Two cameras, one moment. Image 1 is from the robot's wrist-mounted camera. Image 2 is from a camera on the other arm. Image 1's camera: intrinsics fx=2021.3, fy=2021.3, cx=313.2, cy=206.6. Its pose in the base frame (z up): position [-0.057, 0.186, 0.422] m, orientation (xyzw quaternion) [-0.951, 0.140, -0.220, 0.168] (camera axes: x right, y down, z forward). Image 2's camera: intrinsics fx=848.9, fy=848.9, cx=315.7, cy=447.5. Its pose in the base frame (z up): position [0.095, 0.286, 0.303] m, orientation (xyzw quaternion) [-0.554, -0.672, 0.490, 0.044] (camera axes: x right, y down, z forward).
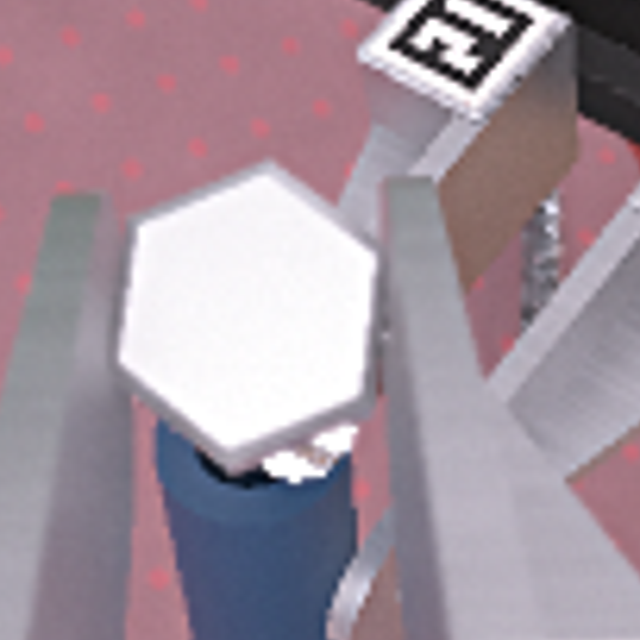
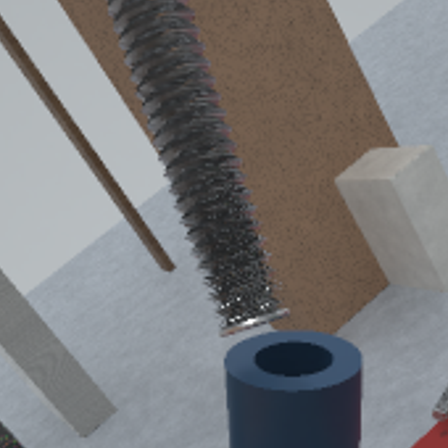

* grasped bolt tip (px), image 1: (298, 423)
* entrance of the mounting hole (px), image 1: (251, 439)
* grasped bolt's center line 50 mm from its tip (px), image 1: (264, 347)
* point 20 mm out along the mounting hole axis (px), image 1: (232, 307)
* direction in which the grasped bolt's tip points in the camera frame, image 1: [0.04, 0.20, 0.98]
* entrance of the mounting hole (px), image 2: (293, 358)
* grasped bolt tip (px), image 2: (255, 326)
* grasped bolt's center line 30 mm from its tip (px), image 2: (176, 89)
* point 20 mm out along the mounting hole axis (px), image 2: (291, 206)
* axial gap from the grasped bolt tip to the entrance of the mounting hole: 5.1 mm
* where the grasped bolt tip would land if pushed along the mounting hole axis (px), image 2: (256, 363)
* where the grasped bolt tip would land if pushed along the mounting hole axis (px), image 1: (301, 455)
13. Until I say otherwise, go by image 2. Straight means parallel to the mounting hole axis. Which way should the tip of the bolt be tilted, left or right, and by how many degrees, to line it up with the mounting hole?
Left, 17 degrees
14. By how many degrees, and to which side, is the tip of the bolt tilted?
17° to the right
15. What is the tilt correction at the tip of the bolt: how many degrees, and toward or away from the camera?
23° away from the camera
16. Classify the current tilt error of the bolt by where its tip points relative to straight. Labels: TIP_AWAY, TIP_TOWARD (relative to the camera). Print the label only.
TIP_TOWARD
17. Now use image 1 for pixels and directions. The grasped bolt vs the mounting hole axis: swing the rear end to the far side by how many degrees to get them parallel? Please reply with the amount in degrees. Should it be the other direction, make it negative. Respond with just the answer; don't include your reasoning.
28
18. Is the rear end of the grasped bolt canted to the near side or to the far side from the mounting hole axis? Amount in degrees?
near side, 28°
